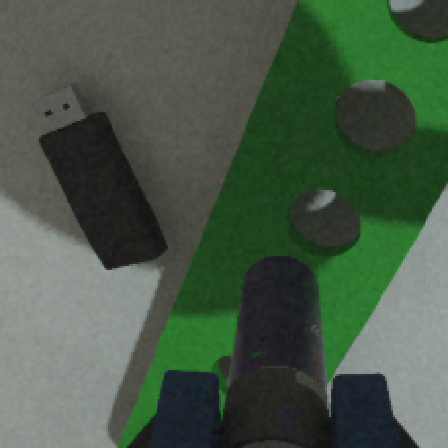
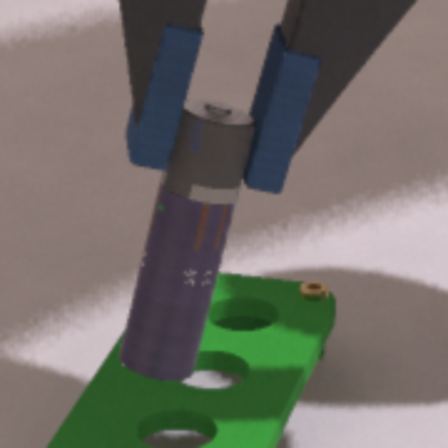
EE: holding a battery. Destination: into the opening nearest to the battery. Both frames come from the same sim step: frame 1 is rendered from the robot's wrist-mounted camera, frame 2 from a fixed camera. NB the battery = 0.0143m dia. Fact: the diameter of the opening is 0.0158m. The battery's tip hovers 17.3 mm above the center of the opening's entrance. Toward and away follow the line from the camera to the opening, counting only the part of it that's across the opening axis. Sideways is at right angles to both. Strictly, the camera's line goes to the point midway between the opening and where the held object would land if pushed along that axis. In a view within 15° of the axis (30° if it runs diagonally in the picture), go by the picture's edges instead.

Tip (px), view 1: (280, 288)
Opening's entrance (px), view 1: (322, 224)
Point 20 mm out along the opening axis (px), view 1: (300, 275)
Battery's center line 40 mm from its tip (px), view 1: (275, 427)
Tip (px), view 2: (155, 366)
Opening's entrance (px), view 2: (176, 429)
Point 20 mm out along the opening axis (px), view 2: (175, 338)
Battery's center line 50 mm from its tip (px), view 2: (217, 111)
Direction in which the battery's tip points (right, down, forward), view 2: [-0.22, 0.90, 0.39]
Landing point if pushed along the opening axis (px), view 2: (156, 445)
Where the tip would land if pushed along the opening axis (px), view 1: (302, 244)
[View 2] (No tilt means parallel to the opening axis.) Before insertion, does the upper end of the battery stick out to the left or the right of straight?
right
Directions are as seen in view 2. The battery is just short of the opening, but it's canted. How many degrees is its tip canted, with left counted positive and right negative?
+13.4°
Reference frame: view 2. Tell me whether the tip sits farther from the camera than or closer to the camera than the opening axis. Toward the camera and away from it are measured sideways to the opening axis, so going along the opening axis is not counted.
Closer
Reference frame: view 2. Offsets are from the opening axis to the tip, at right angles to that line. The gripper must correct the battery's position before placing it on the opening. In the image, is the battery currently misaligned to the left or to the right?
To the left
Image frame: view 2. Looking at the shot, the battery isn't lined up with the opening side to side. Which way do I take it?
Right
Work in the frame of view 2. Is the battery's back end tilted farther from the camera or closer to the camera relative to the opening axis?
Farther
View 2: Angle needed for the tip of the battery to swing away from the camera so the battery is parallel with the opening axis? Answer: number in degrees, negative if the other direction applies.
6.4
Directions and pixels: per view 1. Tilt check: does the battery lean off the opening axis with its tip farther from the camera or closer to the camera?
Farther
